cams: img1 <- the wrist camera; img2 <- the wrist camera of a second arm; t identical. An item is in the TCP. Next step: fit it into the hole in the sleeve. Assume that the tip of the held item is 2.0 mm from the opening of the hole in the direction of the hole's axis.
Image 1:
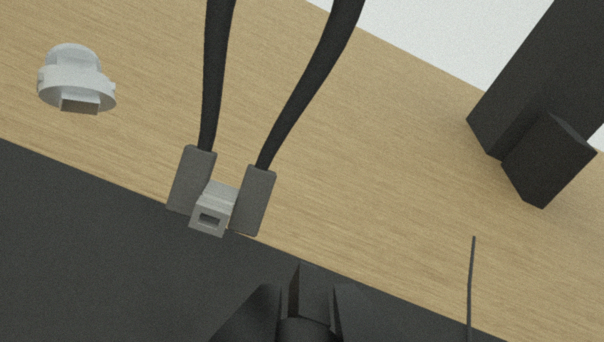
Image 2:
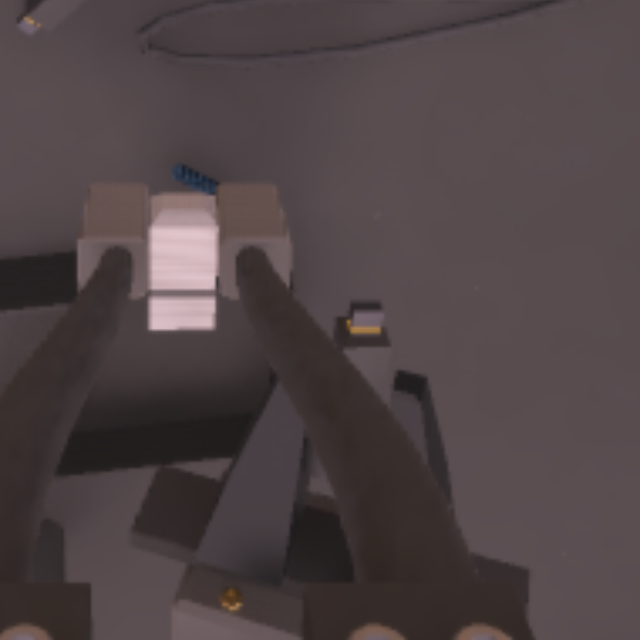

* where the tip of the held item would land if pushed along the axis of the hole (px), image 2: (368, 298)
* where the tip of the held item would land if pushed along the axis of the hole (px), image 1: (307, 264)
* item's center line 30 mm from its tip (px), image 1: (308, 332)
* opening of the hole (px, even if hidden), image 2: (181, 312)
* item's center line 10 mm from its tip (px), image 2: (360, 346)
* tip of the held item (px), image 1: (307, 267)
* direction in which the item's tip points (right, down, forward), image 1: [0.00, -0.31, 0.95]
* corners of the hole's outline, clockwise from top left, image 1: (200, 212), (220, 219), (216, 229), (197, 222)
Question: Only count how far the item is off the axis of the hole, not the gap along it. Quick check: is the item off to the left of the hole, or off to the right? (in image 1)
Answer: It's off to the right.
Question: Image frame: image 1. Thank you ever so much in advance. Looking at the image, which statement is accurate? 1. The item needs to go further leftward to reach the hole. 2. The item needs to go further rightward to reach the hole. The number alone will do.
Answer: 1
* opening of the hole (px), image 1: (208, 221)
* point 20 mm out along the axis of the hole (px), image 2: (179, 392)
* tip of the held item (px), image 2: (367, 306)
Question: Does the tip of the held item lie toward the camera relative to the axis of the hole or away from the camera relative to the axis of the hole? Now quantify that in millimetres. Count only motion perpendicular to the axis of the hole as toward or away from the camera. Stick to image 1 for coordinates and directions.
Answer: away, 8.3 mm
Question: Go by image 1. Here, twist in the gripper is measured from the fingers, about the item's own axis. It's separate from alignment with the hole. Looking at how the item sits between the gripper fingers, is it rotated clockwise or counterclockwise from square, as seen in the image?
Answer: Clockwise
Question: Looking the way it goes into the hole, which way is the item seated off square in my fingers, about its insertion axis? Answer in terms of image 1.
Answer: Clockwise
